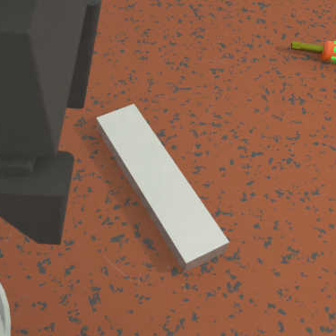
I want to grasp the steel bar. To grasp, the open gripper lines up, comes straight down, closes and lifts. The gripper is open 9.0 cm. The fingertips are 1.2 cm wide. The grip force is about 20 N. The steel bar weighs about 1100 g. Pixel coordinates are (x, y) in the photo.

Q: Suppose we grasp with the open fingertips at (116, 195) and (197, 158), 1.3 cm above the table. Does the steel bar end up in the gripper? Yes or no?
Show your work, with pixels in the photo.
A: Way in: clear.
The fingers overlap it by 0.5 cm from their tips.
Width at the pads: 4.3 cm
Once gripped, the pads press on it head-on.
Weight: about 1100 g
Center of mass: (156, 180), 0.1 cm horizontally from the middle of where it's gripped
The pads can hold that.
Answer: Yes
